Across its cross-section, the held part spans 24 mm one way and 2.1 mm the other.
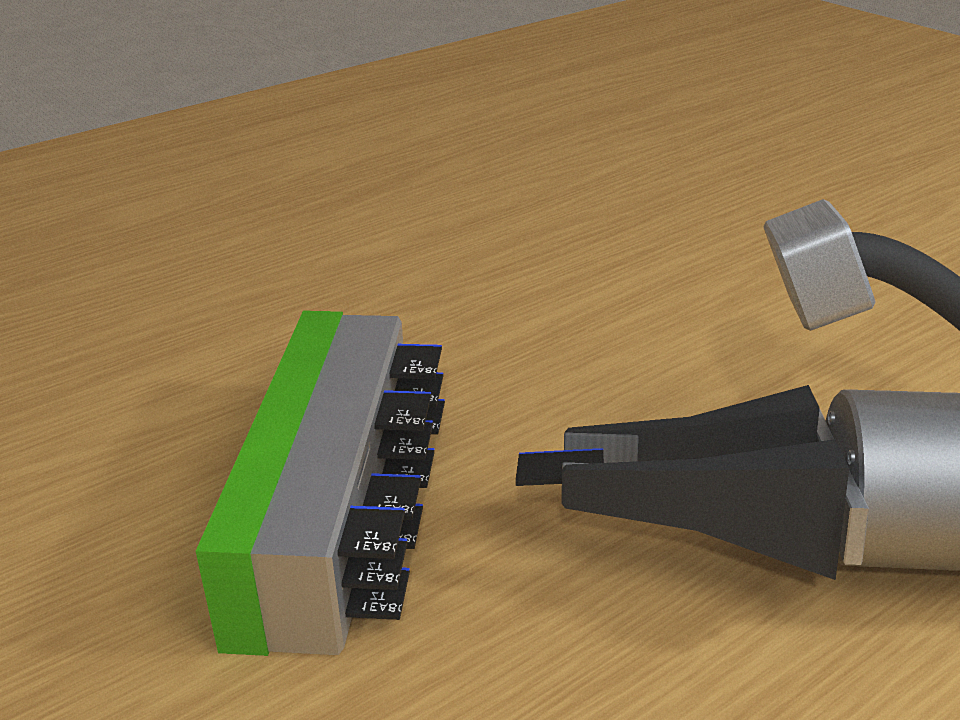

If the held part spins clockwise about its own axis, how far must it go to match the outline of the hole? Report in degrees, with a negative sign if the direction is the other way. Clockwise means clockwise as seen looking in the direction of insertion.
-12.5
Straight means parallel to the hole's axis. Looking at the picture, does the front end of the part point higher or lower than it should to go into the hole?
lower
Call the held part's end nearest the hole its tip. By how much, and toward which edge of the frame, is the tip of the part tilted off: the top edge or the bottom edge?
5.0° toward the bottom edge
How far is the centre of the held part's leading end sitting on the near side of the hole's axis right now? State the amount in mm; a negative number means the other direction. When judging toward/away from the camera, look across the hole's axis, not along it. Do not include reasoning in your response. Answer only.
0.1
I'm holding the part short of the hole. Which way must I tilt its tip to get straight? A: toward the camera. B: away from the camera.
A
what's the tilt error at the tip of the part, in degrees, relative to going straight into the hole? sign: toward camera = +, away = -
-1.9°
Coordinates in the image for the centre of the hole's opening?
[363, 465]
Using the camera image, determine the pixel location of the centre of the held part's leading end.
[517, 468]
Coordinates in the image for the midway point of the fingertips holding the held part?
[562, 466]
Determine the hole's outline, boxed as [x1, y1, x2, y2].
[357, 442, 369, 489]
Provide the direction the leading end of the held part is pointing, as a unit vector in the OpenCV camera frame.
[-0.99, 0.06, 0.11]
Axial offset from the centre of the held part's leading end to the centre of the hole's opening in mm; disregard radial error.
57.7 mm
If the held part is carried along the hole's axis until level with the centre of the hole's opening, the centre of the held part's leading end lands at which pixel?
[363, 463]
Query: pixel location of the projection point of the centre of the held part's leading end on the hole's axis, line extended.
[517, 471]
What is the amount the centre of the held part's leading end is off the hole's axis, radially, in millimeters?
0.9
